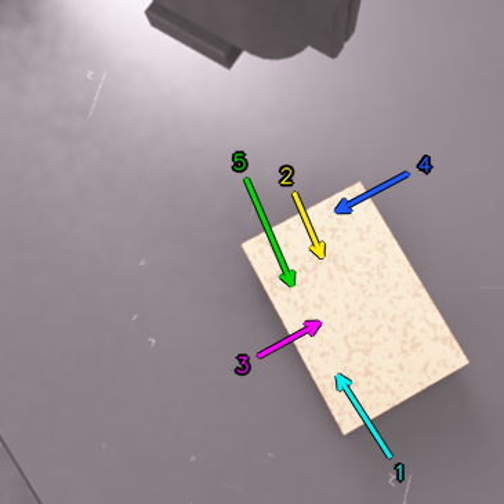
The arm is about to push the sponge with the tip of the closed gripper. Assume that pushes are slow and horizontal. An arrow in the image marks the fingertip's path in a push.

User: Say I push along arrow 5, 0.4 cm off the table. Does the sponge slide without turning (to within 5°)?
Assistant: No.
